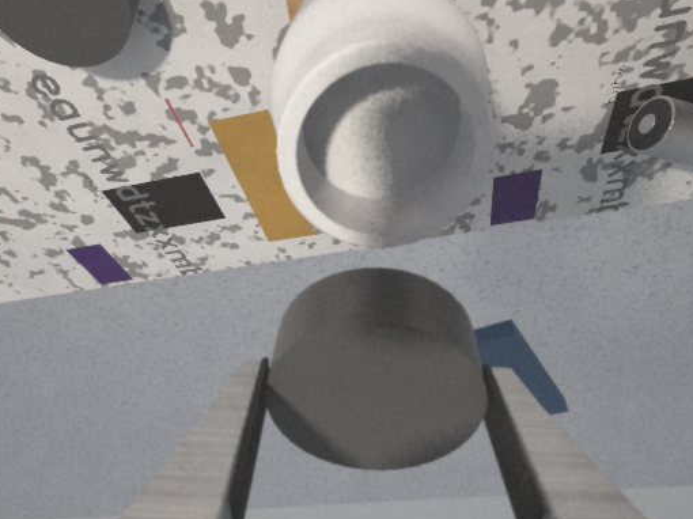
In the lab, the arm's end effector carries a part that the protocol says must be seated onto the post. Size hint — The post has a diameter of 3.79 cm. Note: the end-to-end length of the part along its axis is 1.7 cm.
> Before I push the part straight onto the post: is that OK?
Not yet. Tilt the part's back end 2.1° to the right, pivoting on its leading end. Shift the part 4.5 mm to the right and 43.6 mm nearer to the camera. Then slide it straight on.
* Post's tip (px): (384, 157)
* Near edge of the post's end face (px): (378, 45)
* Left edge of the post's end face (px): (282, 168)
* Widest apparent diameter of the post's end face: 214 px
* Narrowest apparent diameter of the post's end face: 198 px
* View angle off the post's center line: 22.9°
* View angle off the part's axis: 42.8°
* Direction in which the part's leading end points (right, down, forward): [0.09, -0.63, 0.77]
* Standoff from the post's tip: 1.2 mm
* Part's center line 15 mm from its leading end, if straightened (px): (376, 397)
